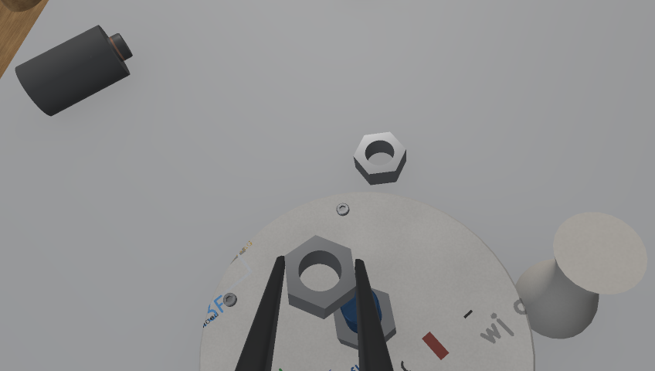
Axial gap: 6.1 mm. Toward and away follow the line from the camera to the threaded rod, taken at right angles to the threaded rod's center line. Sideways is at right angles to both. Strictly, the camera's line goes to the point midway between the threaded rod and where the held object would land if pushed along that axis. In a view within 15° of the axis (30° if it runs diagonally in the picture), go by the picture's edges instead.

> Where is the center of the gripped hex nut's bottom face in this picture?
x=319, y=283
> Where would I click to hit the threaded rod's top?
x=359, y=303
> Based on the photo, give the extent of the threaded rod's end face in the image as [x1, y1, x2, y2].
[340, 285, 378, 322]
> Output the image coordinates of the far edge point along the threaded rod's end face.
x=351, y=286
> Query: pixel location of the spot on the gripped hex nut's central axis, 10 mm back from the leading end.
x=320, y=270
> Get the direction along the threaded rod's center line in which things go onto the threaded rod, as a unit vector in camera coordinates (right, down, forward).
[0.14, 0.46, 0.88]
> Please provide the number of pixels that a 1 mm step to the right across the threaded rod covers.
3.3
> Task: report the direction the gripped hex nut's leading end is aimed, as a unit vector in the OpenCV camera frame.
[-0.03, 0.52, 0.86]
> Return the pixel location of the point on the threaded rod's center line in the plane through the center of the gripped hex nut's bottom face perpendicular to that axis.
x=357, y=298
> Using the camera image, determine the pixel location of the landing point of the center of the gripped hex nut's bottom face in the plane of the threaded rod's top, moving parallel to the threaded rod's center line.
x=322, y=288
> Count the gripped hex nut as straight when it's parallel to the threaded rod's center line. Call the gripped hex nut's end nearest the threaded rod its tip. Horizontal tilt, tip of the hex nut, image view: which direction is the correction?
Right
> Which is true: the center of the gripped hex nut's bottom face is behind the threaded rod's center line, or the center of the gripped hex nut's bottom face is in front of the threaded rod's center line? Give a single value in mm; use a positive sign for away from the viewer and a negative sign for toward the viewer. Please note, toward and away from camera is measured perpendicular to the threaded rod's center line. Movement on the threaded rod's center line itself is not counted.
9.0
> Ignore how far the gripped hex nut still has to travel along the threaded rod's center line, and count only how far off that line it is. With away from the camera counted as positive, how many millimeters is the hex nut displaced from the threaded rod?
9.0 mm
